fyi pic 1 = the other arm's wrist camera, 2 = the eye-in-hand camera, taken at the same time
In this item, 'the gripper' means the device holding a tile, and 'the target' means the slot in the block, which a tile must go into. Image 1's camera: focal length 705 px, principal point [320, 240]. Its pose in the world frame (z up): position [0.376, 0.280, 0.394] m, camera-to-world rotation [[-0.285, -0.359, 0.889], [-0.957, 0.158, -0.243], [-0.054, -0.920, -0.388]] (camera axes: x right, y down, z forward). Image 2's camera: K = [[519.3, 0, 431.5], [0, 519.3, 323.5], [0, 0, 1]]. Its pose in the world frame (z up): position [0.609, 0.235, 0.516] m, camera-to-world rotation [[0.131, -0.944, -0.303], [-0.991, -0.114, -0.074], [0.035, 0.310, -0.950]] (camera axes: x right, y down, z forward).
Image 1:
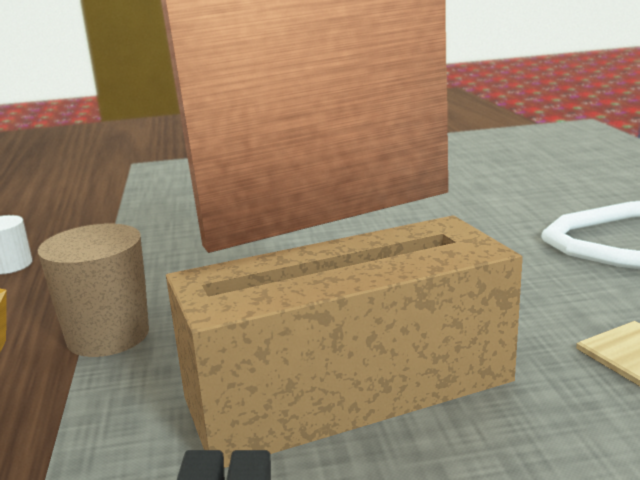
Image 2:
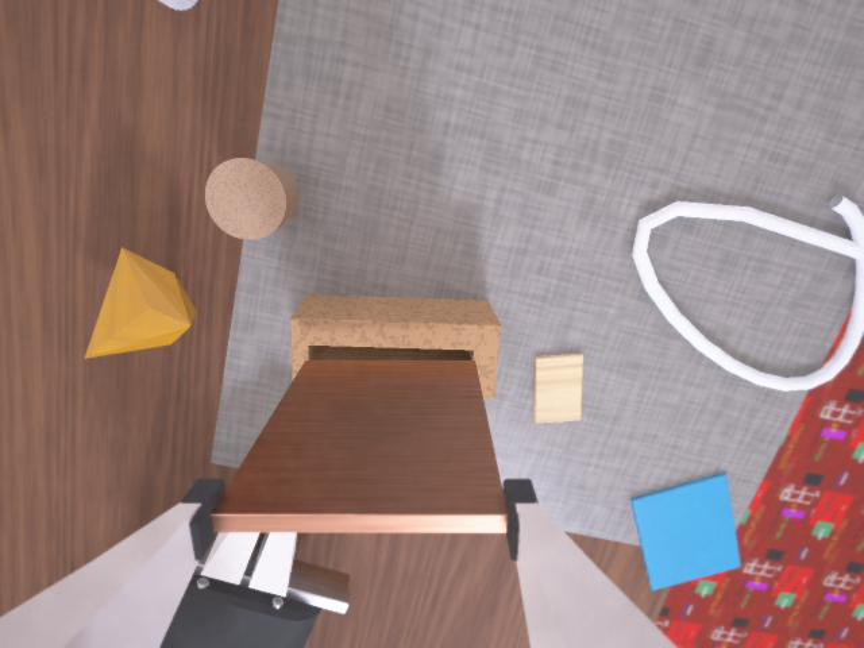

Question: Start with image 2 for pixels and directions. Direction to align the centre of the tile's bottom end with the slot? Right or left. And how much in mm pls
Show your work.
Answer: Leading end at [390, 365], slot at [391, 355]
Gap along the axis ≈ 11.9 mm
Pushed straight in, it lands at [391, 354]
Its miss has a component of 0.2 px right
Scale that way ≈ 2.47 px/mm
Offset = 0.2 / 2.47 = 0.1 mm
=> 0.1 mm left

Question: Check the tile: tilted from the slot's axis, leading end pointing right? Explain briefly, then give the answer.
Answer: Leading end at [390, 365]
50 mm back along its center line: [377, 431]
If it were straight, that would be at [383, 432]
The difference has a component of 6.1 px left
At about 3.44 px/mm, that's 6.1 / 3.44 = 1.8 mm
Its tail end leans asin(1.8 / 50) = 2° that way, so its leading end points right
=> Yes

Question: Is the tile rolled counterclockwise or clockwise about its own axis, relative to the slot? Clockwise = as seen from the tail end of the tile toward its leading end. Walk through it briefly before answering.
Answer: Across its leading end, its midline runs from [306, 365] to [475, 365]
Matched to the slot, that would run from [305, 362] to [474, 369]
So it's rolled about 3° counterclockwise
=> Counterclockwise
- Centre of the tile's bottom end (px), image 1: [331, 218]
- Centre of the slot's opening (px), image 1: [334, 262]
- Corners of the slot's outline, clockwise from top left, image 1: [201, 285], [442, 233], [456, 242], [208, 296]
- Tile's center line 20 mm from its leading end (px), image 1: [325, 139]
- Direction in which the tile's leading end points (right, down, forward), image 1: [0.09, 0.91, 0.40]
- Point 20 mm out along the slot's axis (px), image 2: [389, 375]
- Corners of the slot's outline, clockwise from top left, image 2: [308, 345], [473, 350], [472, 365], [308, 361]
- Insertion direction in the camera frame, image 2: [-0.04, -0.31, 0.95]
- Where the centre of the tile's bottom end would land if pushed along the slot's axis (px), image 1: [334, 261]

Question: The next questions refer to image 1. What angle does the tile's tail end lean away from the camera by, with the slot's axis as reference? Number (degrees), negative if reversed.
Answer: -1
